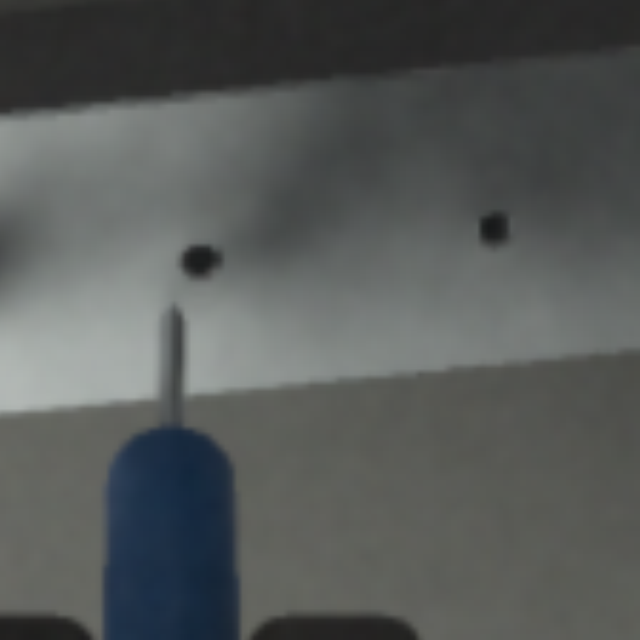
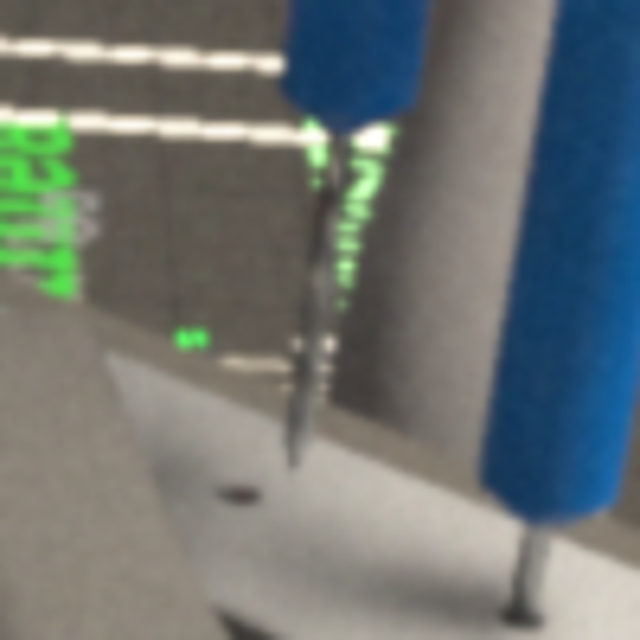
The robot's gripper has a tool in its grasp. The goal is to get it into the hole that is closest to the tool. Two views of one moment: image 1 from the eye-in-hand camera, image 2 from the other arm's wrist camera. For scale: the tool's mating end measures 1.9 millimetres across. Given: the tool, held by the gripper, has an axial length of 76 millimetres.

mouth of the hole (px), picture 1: [201, 261]
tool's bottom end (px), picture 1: [171, 303]
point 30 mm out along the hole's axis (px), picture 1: [205, 454]
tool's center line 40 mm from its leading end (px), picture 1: [171, 578]
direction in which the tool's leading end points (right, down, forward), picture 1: [0.00, -0.57, 0.82]
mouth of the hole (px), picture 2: [238, 493]
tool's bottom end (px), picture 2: [293, 474]
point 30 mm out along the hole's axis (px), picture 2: [292, 75]
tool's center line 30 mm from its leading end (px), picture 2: [352, 53]
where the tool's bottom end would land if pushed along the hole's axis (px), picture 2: [290, 495]
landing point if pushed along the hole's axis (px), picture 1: [171, 294]
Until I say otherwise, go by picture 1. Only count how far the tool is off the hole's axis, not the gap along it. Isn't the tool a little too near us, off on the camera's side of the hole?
No
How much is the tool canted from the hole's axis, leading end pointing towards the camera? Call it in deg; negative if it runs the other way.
0
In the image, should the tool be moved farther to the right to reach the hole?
Yes
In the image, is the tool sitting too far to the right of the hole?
No
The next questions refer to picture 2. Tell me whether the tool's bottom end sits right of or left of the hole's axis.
right
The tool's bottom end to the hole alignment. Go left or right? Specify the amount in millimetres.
left, 3.4 mm
